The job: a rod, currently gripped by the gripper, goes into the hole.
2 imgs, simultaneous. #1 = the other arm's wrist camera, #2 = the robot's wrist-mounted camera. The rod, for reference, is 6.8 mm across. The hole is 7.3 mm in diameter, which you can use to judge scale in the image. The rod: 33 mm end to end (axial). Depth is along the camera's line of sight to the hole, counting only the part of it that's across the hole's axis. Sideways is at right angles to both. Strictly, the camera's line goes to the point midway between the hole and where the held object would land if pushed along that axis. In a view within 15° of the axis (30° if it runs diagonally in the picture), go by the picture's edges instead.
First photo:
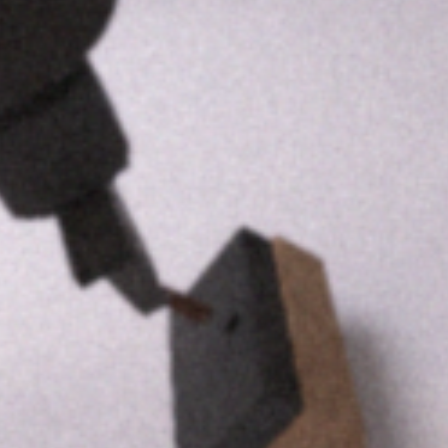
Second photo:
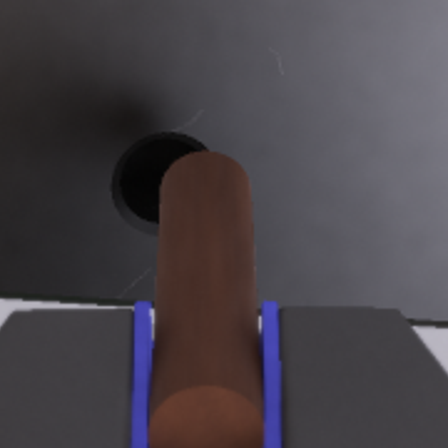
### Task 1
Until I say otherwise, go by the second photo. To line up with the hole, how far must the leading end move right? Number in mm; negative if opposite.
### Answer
-3
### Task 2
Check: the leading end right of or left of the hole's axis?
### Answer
right
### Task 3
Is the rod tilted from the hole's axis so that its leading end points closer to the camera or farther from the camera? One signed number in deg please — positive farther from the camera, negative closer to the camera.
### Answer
-1
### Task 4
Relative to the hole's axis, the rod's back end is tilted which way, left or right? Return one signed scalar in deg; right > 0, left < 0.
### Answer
-10
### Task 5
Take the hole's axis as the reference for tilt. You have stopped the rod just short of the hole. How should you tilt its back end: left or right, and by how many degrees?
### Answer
Right, 10°
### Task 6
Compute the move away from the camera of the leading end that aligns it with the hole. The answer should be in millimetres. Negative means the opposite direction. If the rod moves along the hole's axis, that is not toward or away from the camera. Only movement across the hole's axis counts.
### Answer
2
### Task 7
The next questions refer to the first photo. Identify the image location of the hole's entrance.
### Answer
[231, 322]
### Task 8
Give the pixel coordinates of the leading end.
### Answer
[205, 315]
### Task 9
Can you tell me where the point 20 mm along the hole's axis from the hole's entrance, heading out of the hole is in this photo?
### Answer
[180, 298]
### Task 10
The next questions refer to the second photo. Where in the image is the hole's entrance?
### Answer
[166, 184]
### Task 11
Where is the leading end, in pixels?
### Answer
[205, 192]
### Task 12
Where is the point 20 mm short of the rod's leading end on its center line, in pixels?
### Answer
[206, 325]
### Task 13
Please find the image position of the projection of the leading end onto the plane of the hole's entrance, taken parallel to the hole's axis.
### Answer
[188, 155]
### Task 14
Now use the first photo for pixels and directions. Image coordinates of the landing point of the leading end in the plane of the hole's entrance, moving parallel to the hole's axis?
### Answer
[226, 325]
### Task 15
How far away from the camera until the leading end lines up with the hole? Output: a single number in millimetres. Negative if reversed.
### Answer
-3
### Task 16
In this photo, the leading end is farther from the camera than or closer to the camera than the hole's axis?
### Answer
farther
